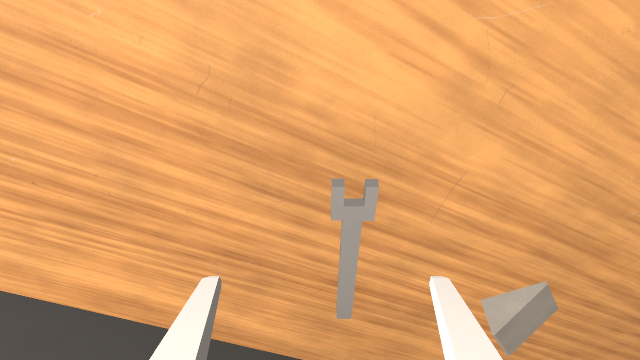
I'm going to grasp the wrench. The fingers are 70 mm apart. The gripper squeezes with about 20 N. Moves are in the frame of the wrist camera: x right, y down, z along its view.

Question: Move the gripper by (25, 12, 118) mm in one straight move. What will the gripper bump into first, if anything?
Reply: Nothing
